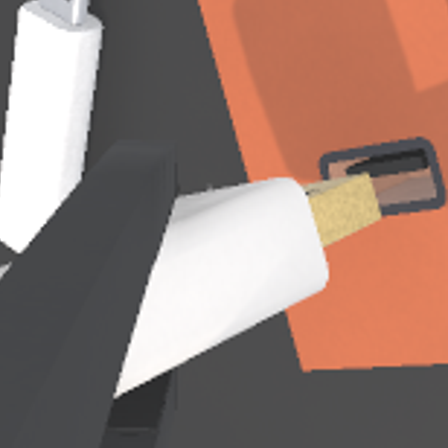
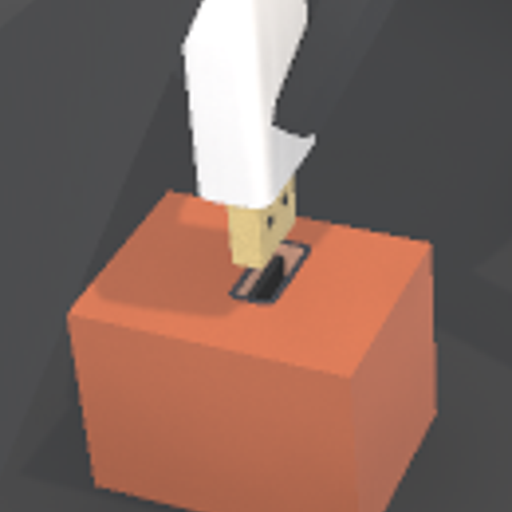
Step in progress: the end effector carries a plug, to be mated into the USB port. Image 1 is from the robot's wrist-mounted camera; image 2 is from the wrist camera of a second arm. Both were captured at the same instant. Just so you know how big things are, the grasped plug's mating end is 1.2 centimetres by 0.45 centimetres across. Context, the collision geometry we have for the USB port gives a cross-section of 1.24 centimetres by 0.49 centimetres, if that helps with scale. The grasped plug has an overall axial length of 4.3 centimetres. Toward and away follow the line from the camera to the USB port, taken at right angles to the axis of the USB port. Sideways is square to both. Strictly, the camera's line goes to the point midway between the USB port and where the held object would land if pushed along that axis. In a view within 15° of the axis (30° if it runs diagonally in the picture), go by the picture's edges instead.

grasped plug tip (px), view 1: [328, 203]
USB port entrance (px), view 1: [381, 180]
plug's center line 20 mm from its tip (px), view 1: [183, 270]
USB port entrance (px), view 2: [271, 271]
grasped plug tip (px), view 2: [265, 242]
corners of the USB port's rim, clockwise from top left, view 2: [273, 242], [305, 248], [269, 301], [236, 294]
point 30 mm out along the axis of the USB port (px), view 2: [255, 86]
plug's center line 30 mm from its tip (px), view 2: [248, 51]
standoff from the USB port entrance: 6 mm
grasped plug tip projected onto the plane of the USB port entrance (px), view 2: [268, 278]
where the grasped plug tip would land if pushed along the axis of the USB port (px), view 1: [368, 185]

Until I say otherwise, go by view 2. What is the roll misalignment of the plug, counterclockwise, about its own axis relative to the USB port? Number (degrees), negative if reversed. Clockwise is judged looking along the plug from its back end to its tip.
1

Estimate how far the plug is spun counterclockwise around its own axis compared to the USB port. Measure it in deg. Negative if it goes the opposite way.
1

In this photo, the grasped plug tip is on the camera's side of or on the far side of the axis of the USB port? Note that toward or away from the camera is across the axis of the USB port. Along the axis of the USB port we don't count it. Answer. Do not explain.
camera's side

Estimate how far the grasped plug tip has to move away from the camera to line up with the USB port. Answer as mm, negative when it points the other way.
2

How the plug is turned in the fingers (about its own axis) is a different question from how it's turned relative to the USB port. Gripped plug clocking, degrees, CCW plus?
+23°

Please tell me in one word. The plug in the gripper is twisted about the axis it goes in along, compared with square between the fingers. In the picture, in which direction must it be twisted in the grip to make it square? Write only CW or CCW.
CW

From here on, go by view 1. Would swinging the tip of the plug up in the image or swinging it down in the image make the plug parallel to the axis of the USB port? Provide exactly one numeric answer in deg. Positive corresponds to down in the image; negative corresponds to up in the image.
0
